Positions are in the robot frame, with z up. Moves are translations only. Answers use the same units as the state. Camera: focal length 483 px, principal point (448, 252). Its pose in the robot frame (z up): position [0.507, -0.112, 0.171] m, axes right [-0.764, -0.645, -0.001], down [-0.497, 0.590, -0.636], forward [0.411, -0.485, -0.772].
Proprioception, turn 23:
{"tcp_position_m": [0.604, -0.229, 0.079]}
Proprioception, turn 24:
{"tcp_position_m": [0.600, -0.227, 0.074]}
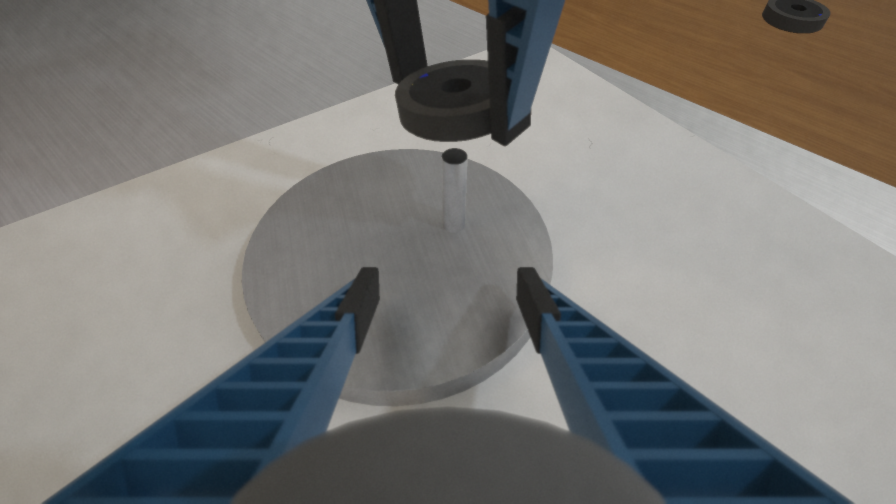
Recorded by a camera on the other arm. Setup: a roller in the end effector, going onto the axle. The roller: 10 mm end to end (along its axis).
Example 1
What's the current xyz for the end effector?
[0.600, -0.227, 0.074]

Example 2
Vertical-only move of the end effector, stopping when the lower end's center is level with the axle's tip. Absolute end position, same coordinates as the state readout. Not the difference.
[0.600, -0.227, 0.055]

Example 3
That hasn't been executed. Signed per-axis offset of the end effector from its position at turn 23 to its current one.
[-0.004, 0.002, -0.005]
